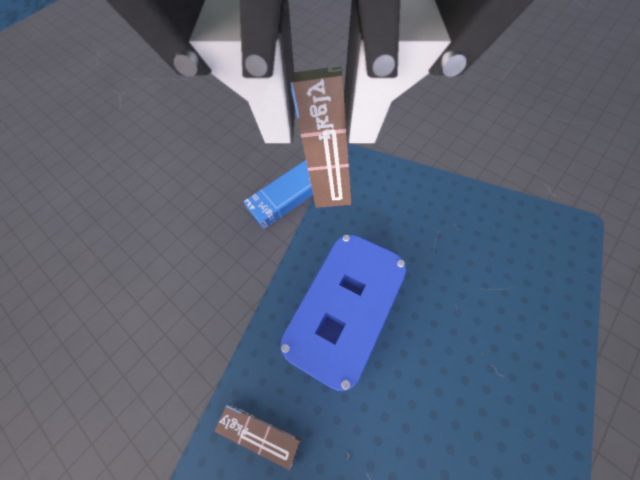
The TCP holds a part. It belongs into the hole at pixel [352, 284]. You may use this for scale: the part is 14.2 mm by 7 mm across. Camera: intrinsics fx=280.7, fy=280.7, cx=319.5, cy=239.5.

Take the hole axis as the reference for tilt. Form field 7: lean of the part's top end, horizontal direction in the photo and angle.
Left, 6°
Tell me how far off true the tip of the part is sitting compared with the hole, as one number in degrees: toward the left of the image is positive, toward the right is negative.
-6°
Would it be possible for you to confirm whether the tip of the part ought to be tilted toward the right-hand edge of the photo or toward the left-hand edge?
It ought to be tilted toward the left-hand edge.
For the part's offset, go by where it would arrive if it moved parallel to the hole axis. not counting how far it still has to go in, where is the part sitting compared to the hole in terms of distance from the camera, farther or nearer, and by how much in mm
farther, 13.9 mm
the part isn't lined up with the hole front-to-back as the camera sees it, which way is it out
back, away from the camera
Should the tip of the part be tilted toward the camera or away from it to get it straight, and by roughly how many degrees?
Away from the camera, 15°
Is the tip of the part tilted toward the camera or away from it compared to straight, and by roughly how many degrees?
Toward the camera, 15°
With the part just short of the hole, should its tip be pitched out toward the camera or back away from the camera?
Back away from the camera
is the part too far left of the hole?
yes
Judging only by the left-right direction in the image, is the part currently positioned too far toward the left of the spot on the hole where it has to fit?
Yes
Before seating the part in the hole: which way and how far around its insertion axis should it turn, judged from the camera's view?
clockwise 29°
